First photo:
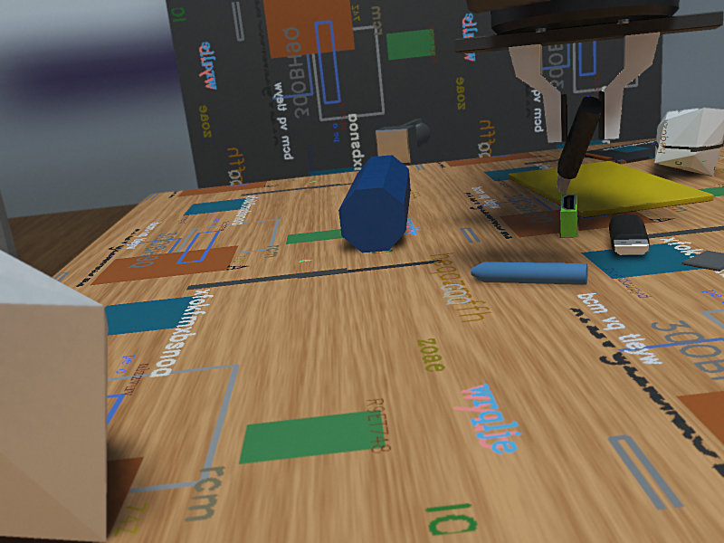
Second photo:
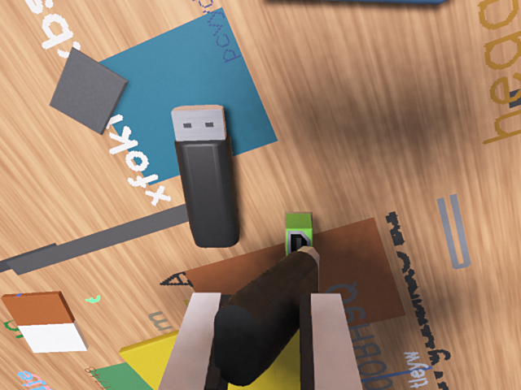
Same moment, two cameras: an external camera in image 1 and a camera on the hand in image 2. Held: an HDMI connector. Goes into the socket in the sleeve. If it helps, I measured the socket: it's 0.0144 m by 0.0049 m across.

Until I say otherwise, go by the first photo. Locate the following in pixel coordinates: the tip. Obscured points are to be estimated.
(561, 184)
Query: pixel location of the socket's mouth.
(568, 202)
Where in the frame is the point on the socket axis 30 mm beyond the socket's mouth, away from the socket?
(567, 146)
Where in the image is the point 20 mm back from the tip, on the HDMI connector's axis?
(574, 151)
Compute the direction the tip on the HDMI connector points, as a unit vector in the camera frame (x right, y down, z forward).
[-0.11, 0.70, 0.70]
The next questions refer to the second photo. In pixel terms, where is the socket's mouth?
(299, 256)
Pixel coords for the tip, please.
(311, 271)
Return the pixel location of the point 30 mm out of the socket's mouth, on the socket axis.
(300, 309)
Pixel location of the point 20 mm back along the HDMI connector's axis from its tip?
(286, 296)
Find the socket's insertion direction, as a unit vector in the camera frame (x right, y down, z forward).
[0.07, -0.26, 0.96]
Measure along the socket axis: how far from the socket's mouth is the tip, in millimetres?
10.1 mm
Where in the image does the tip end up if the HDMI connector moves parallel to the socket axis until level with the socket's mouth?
(310, 256)
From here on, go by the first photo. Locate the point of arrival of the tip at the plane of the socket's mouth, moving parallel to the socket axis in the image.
(561, 202)
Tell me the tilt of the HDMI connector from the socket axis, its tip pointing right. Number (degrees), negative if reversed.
-18
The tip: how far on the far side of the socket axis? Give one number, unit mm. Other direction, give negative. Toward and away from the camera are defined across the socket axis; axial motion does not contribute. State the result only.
0.2
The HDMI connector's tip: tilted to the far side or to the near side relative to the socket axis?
far side
